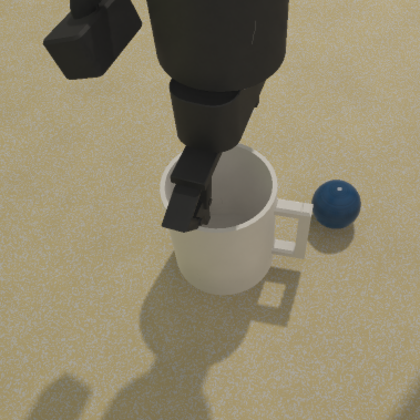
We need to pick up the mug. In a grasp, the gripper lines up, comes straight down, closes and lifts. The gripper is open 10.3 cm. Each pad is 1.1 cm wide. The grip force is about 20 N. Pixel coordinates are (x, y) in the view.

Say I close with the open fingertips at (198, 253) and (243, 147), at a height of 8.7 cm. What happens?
It's held firmly, and lifts cleanly.
